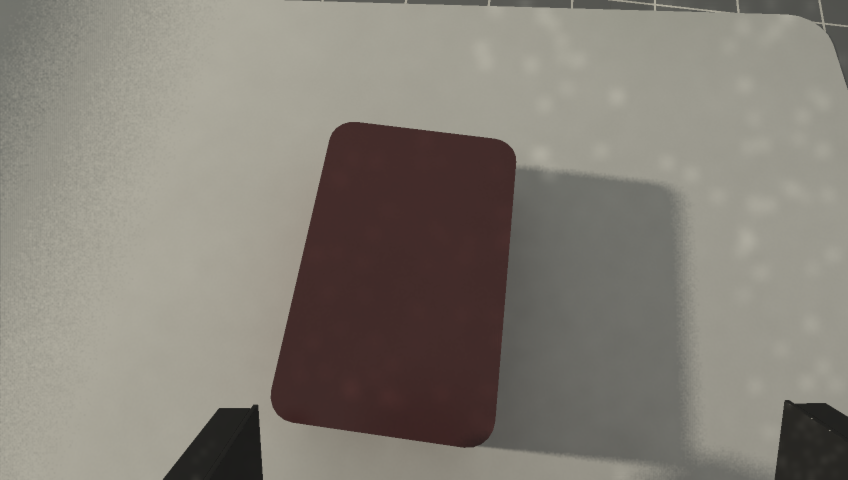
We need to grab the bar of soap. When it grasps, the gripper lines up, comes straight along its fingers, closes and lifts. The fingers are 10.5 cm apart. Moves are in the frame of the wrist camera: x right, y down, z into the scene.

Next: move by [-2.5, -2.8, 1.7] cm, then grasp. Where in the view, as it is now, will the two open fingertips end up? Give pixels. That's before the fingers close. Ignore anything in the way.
[179, 304] and [623, 302]

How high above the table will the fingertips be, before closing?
3.6 cm

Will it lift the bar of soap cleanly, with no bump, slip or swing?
No

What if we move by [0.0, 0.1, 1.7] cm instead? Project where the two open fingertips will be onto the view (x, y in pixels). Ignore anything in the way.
[282, 430] and [725, 426]

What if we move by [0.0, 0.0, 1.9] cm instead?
[287, 421] and [722, 418]
